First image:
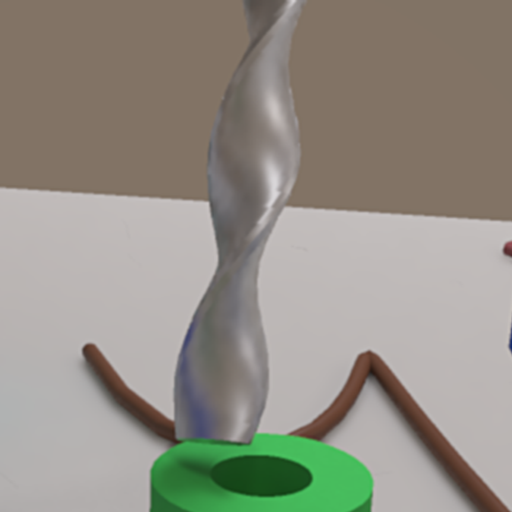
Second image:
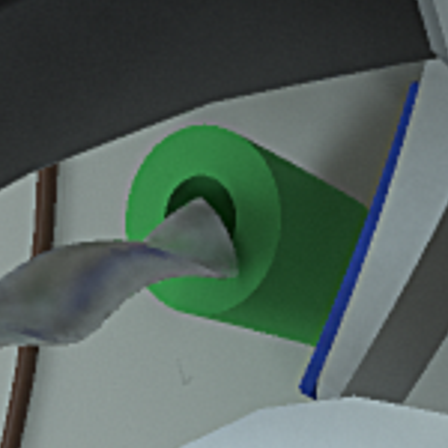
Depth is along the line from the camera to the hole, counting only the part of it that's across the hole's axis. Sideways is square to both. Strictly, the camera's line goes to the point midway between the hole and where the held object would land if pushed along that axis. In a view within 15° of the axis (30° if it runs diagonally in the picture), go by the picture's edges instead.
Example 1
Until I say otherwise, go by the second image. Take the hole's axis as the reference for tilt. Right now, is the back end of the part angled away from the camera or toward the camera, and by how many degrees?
Away from the camera, 10 degrees

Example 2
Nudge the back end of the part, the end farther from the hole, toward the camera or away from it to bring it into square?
Toward the camera

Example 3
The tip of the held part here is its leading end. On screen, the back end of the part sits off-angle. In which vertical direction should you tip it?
Up

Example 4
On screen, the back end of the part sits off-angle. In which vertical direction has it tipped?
Down

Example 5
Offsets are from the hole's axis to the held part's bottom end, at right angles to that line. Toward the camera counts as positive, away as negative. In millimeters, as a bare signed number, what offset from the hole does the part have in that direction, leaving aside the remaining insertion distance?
5

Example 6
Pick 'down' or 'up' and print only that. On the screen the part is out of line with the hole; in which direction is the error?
down

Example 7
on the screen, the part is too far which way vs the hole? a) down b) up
a
